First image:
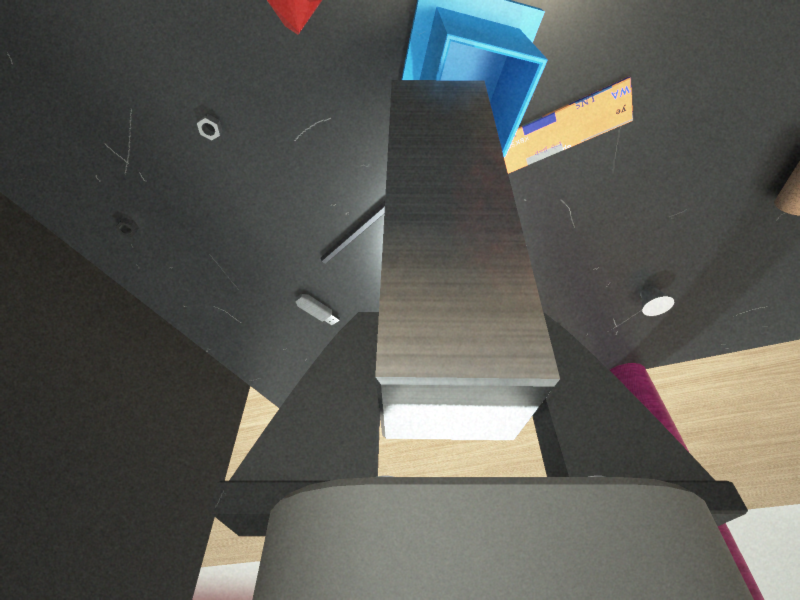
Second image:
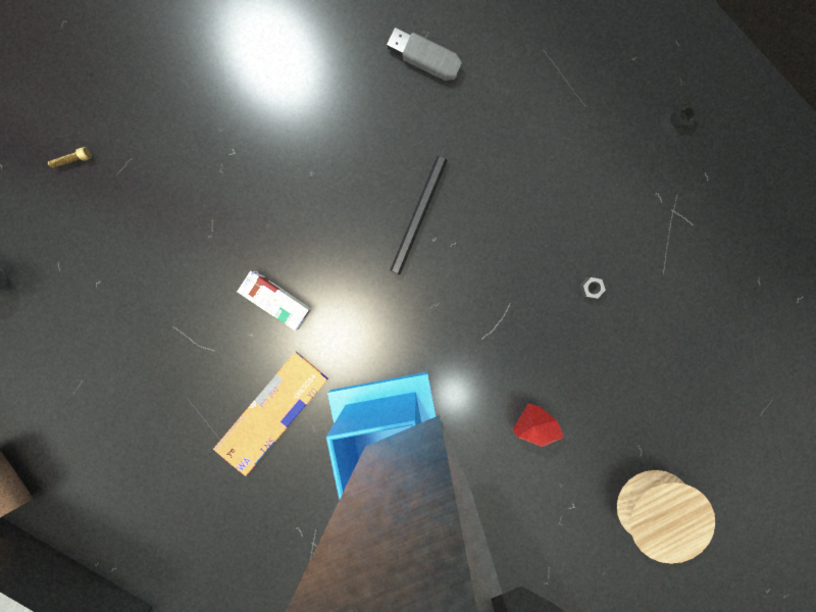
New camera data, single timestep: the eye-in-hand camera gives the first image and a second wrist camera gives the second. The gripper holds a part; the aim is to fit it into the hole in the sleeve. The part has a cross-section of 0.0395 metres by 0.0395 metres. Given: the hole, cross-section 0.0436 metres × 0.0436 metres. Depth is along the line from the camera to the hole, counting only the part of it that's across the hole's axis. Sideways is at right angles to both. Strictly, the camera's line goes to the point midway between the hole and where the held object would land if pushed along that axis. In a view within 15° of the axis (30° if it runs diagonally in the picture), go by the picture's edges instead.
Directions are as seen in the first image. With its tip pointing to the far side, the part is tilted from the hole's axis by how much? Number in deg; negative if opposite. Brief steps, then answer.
Tip at (434, 123)
50 mm back along its center line: (439, 190)
If it were straight, that would be at (445, 178)
The difference has a component of 9.8 px to the far side
At about 2.28 px/mm, that's 9.8 / 2.28 = 4.3 mm
Its rear end leans asin(4.3 / 50) = 5° that way, so its tip points to the near side
=> -5
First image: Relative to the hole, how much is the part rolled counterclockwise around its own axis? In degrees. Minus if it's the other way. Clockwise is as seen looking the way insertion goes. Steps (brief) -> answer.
Across its tip, its midline runs from (395, 123) to (474, 123)
Matched to the hole, that would run from (395, 114) to (472, 131)
So it's rolled about 12° counterclockwise
=> 12
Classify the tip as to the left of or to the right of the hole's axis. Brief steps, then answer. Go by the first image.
Tip at (434, 123), hole at (479, 102)
Gap along the axis ≈ 18.3 mm
Pushed straight in, it lands at (431, 108)
Its miss has a component of 47.8 px left
Scale that way ≈ 2.09 px/mm
Offset = 47.8 / 2.09 = 22.9 mm
=> left
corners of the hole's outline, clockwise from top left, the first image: (451, 42), (540, 64), (502, 152), (425, 136)
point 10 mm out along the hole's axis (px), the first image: (482, 110)
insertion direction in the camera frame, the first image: [-0.02, -0.73, 0.68]
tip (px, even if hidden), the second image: (418, 467)
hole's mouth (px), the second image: (379, 472)
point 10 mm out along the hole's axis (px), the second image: (377, 481)
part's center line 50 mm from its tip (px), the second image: (416, 516)
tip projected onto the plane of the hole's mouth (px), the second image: (418, 452)
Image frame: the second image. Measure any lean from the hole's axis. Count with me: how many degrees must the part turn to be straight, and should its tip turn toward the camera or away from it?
6 degrees, toward the camera.
